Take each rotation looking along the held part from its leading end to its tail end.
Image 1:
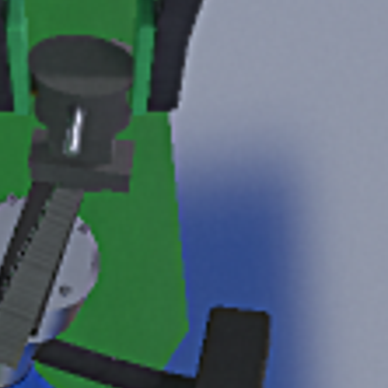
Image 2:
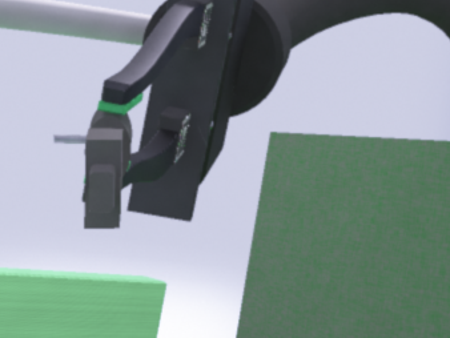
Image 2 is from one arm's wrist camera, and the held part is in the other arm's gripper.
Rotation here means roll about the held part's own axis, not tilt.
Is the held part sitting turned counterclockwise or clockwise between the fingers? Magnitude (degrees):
Counterclockwise, 8°
